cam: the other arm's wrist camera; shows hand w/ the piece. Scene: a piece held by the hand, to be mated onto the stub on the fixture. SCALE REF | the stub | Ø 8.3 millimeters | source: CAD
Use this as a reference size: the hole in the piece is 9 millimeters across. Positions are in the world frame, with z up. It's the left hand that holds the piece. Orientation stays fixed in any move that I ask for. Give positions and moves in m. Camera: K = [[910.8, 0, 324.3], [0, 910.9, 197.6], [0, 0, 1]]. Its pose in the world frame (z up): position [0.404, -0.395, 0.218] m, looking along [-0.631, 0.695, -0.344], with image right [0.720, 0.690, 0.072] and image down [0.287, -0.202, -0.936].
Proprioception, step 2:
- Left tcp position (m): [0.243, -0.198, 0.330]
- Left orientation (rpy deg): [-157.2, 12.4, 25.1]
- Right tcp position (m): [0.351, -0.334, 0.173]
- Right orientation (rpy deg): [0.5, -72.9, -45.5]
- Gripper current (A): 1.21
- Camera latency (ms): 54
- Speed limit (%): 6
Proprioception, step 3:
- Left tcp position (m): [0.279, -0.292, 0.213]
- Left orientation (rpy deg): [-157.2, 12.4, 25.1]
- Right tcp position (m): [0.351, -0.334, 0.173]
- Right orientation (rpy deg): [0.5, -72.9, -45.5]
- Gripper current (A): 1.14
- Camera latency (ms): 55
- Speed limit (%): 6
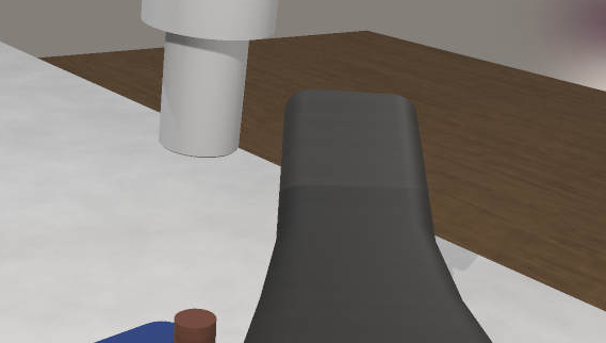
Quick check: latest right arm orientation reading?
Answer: [0.5, -72.9, -45.5]
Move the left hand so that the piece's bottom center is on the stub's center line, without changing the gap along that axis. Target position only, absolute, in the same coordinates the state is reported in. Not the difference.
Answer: [0.279, -0.292, 0.213]
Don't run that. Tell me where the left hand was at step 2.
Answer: [0.243, -0.198, 0.330]
